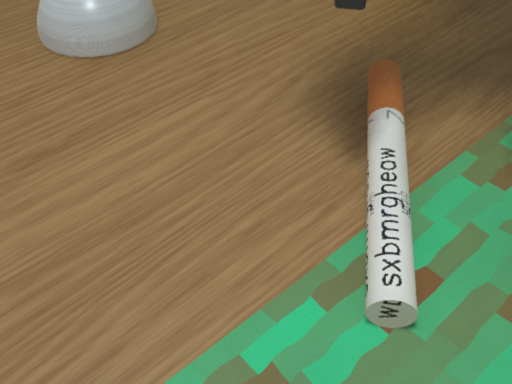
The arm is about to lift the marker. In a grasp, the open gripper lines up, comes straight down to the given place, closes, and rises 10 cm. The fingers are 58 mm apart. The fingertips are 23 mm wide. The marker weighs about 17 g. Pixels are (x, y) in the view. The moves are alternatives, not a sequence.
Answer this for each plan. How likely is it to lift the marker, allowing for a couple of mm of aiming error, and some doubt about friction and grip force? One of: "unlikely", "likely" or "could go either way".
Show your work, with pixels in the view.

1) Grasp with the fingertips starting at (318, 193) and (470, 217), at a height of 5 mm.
Way in: clear.
The fingers overlap it by 11 mm from their tips.
Width at the pads: 17 mm
Once gripped, the pads press on it head-on.
Weight: about 17 g
Center of mass: (387, 166), 19 mm horizontally from the middle of where it's gripped
The pads can hold that.
Answer: likely

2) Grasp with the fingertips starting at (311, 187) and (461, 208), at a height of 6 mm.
Way in: clear.
The fingers overlap it by 11 mm from their tips.
Width at the pads: 16 mm
Once gripped, the pads press on it head-on.
Weight: about 17 g
Center of mass: (387, 166), 16 mm horizontally from the middle of where it's gripped
The pads can hold that.
Answer: likely

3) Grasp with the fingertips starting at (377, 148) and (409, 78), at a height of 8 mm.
Way in: a finger hits the marker at (389, 137).
Answer: unlikely

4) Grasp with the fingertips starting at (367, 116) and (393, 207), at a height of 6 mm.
Way in: a finger hits the marker at (388, 98).
Answer: unlikely

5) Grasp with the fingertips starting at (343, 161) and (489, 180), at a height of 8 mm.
Way in: clear.
The fingers overlap it by 8 mm from their tips.
Width at the pads: 15 mm
Once gripped, the pads press on it head-on.
Weight: about 17 g
Center of mass: (387, 166), 0 mm horizontally from the middle of where it's gripped
The pads can hold that.
Answer: likely
